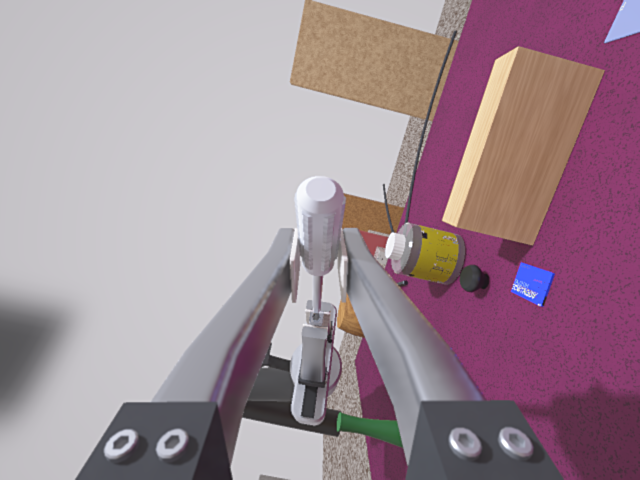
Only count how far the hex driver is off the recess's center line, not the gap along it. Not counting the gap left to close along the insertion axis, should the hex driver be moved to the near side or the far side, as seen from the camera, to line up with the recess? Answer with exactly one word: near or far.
near
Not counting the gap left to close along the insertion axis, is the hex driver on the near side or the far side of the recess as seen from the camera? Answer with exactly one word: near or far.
far
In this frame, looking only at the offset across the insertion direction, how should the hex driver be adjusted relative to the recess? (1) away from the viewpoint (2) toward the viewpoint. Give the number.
2
